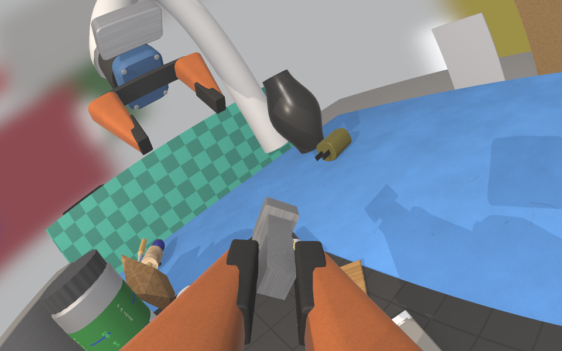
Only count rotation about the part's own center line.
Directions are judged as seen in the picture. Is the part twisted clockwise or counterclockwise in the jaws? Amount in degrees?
19° clockwise
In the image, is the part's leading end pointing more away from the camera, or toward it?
away
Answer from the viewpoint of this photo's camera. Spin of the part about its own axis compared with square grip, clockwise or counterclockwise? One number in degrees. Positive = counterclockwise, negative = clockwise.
-19
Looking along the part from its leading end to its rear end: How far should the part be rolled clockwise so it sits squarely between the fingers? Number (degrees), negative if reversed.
+19
